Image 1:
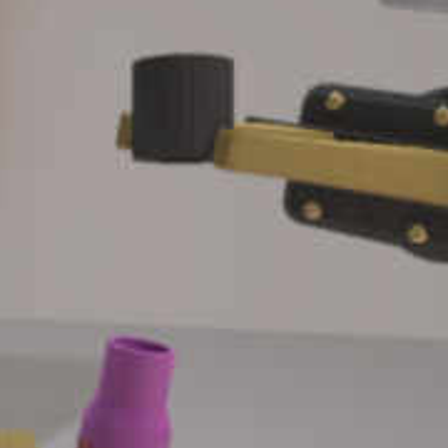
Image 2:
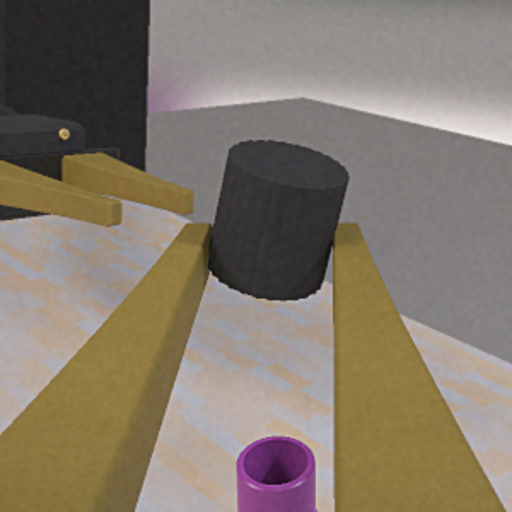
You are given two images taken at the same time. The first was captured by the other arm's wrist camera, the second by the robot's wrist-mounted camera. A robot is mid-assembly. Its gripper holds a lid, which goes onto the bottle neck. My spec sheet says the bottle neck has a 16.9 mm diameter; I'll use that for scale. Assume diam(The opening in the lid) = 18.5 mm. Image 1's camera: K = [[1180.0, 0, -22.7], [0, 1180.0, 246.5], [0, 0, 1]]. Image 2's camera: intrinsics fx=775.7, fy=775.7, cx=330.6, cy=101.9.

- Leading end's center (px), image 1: (182,159)
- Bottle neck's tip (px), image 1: (141,345)
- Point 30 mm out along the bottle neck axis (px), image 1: (164,223)
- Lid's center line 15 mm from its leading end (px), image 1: (182,95)
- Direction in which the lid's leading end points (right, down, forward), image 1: [-0.01, 1.00, -0.02]
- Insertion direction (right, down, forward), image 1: [-0.16, 0.98, 0.14]
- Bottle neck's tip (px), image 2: (275,461)
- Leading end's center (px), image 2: (265,268)
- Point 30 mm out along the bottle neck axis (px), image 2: (273,336)
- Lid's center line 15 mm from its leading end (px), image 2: (281,200)
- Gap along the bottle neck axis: 45 mm
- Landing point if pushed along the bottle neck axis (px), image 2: (269,463)
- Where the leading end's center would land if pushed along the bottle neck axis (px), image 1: (147,346)
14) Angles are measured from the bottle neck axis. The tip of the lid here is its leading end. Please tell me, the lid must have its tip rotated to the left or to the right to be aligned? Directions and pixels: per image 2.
To the right.
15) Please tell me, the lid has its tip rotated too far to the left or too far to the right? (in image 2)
Too far to the left.
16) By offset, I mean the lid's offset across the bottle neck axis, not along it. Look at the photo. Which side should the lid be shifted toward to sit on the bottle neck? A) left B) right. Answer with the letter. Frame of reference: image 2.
B
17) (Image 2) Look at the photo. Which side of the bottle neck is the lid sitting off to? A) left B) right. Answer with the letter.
A
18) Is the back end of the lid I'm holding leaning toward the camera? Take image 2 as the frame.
Yes.
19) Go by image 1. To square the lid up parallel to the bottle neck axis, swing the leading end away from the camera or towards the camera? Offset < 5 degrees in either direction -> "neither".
Away
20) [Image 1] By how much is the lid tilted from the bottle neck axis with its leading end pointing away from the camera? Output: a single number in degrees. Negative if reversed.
-8
